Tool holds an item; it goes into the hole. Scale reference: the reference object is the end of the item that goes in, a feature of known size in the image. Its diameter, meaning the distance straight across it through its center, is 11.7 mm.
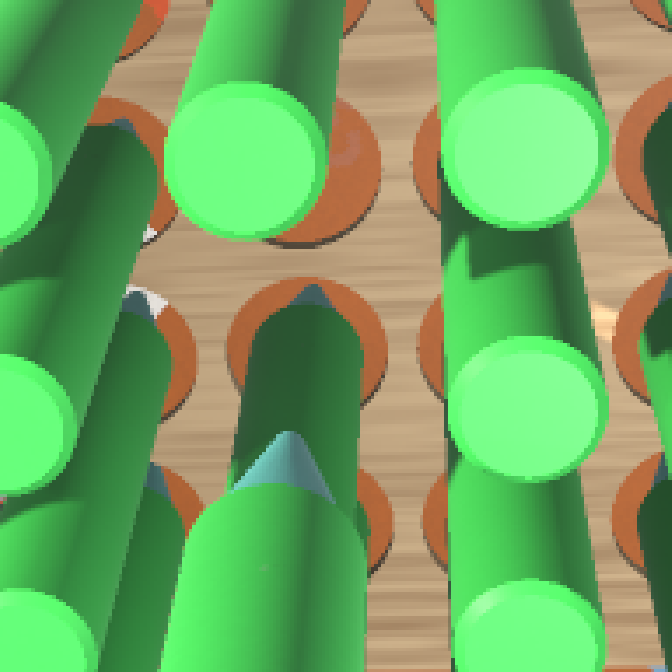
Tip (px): (289, 443)
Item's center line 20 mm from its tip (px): (276, 552)
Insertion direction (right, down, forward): [0.11, -0.41, 0.91]
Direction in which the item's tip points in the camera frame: [0.11, -0.40, 0.91]
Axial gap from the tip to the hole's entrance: 82 mm
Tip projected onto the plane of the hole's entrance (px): (323, 157)
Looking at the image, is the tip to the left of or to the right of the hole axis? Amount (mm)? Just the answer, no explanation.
3 mm right
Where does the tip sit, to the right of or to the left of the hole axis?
Right
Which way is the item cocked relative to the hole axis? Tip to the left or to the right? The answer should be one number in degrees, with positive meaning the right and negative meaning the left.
0
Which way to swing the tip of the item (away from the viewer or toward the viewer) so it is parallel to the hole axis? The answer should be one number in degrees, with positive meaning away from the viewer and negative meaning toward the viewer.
0
